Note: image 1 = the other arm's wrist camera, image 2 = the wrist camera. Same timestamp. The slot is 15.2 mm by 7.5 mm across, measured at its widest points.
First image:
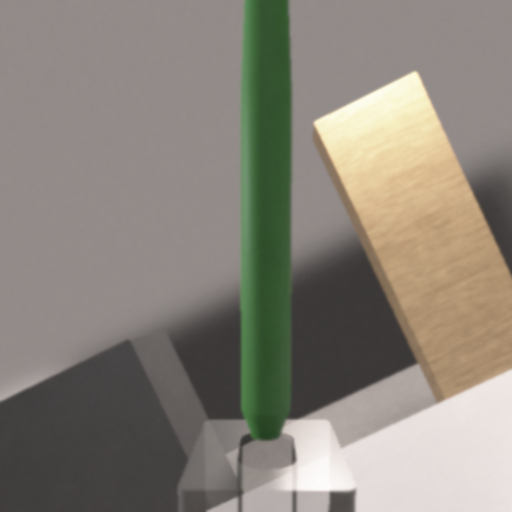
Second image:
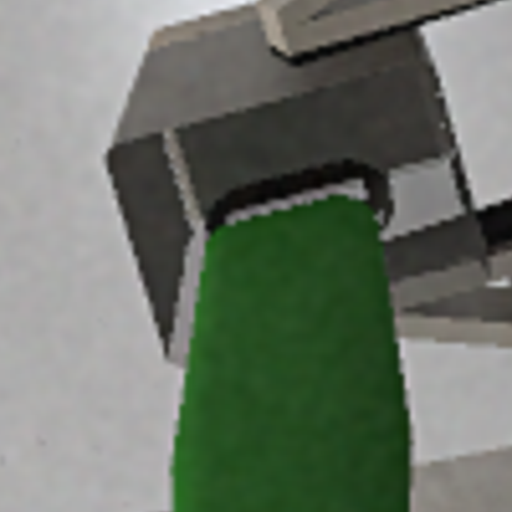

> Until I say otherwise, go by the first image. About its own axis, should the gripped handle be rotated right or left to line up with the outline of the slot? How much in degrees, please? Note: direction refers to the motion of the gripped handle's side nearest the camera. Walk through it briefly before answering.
Across its leading end, its midline runs from [252, 431] to [279, 431]
Matched to the slot, that would run from [252, 431] to [279, 431]
So it's rolled about 0°
Answer: 0°
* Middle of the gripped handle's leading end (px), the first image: [265, 431]
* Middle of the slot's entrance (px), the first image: [267, 448]
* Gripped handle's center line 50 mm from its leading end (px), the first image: [266, 35]
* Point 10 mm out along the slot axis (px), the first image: [267, 373]
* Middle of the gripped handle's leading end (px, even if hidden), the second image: [291, 230]
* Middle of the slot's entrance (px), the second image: [299, 217]
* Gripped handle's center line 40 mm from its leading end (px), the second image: [291, 446]
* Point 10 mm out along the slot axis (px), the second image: [299, 258]
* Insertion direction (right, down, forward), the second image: [0.05, -0.19, 0.98]
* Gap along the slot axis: 2.1 mm
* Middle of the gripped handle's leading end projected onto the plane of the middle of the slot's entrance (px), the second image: [291, 222]
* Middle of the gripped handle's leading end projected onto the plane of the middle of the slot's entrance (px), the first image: [265, 446]
